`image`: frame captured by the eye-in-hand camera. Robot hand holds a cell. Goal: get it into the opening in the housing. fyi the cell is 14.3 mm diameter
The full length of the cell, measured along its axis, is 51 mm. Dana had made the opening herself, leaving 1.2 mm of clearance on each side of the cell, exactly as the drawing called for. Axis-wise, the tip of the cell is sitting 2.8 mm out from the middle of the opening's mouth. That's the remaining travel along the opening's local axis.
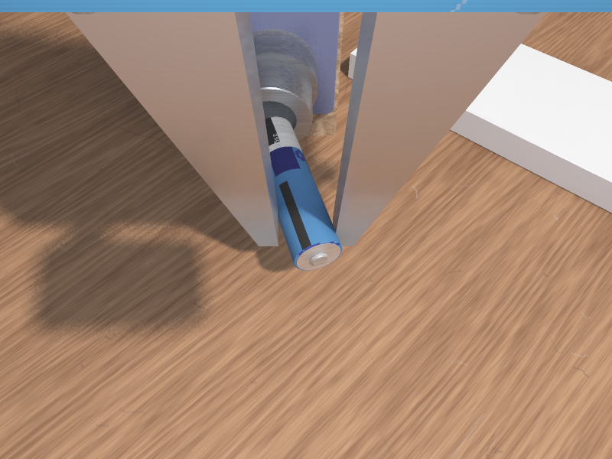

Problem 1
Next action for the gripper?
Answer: Tilt the cell's rear end 18 degrees left, pivoting on its tip. Shift the cell 2.6 mm toward the camera. Then push it straight in.
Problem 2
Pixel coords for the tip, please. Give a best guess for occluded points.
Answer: [271, 132]
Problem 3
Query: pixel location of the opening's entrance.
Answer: [271, 120]
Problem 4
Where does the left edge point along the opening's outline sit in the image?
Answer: [246, 118]
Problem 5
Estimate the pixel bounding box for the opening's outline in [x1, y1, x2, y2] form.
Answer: [246, 101, 296, 138]
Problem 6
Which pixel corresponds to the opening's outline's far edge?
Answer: [270, 138]
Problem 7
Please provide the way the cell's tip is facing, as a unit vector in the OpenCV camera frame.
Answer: [-0.30, -0.80, 0.52]
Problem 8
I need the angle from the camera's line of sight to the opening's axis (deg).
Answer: 44 degrees
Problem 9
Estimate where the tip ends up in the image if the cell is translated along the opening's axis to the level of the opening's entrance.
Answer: [271, 126]
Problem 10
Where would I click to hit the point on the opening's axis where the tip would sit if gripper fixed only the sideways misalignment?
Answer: [271, 126]
